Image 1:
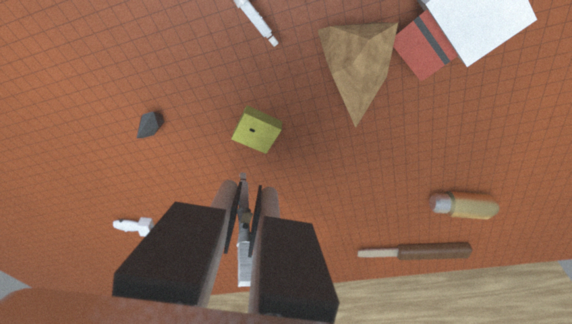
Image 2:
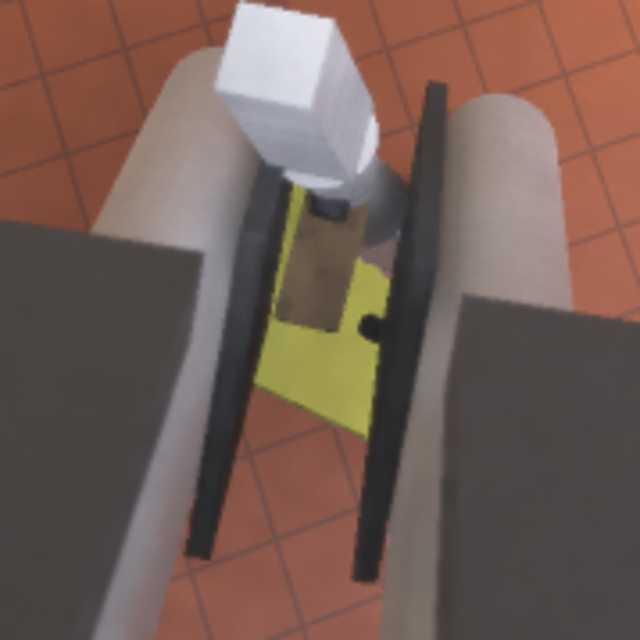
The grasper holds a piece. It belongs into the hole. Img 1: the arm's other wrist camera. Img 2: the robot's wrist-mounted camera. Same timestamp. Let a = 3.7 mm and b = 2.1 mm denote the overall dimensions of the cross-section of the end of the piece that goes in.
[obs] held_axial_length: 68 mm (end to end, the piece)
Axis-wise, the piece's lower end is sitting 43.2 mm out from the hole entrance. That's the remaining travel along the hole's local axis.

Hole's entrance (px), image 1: [252, 130]
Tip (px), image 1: [242, 173]
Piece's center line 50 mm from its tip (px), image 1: [244, 247]
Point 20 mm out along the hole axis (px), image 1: [248, 147]
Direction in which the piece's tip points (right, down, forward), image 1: [-0.12, -0.73, 0.68]
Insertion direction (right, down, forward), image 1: [0.04, -0.66, 0.75]
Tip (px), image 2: [399, 269]
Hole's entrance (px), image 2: [377, 329]
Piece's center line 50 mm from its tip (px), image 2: [318, 129]
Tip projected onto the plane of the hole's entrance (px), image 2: [381, 312]
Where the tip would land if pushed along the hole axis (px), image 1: [251, 132]

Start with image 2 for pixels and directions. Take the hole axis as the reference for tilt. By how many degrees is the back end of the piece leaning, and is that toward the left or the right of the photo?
9.5°, toward the left.

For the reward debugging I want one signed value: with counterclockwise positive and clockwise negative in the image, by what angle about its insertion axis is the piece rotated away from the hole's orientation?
12.1°

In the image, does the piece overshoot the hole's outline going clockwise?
No.

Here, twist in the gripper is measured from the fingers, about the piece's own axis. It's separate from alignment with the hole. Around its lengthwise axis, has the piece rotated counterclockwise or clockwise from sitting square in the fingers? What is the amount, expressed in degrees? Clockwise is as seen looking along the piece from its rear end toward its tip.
Clockwise, 4.2 deg

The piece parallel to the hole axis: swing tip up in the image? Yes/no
Yes

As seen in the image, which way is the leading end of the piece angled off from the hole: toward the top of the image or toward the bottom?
bottom

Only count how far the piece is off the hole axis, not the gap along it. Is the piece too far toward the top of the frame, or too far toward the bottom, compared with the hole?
Too far toward the top
